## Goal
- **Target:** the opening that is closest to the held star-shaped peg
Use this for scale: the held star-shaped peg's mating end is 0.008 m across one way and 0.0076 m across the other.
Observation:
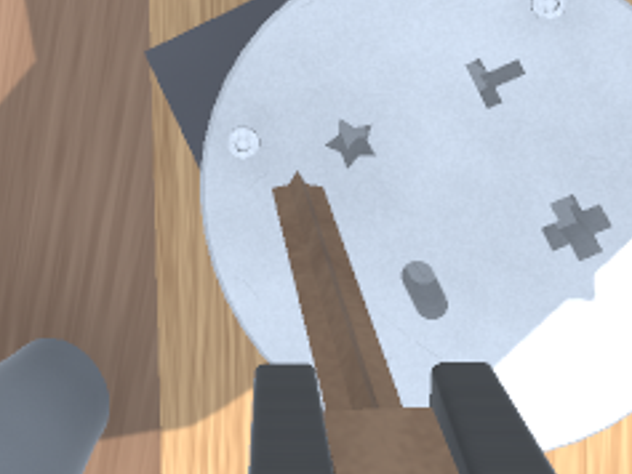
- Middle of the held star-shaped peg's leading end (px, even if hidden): (296, 193)
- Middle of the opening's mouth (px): (351, 142)
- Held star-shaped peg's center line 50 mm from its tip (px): (372, 448)
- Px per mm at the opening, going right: 5.3
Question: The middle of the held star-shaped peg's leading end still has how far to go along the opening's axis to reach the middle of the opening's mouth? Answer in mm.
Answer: Can't tell exactly from nearly end-on: about 28 to 46 mm. A look from the side would settle it.
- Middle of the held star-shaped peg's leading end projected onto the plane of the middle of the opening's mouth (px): (306, 146)
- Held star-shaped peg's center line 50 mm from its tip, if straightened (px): (266, 332)
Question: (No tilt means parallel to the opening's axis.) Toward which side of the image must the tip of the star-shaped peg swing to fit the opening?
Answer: Right
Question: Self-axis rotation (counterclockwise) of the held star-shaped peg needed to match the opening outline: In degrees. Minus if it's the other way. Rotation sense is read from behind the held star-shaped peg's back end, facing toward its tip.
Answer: 26
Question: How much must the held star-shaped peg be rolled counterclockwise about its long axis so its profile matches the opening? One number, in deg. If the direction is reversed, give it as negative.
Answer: 26
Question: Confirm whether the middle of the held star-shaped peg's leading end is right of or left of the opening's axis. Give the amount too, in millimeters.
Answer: Left, 8.6 mm
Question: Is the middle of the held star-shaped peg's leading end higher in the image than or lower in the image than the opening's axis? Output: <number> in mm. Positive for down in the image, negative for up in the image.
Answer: 1.0
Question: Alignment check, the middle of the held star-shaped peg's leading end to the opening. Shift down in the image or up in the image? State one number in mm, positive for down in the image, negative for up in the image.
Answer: -1.0
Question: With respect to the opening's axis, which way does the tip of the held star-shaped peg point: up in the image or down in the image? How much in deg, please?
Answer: Up, 14°
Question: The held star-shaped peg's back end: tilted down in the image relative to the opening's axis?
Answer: Yes
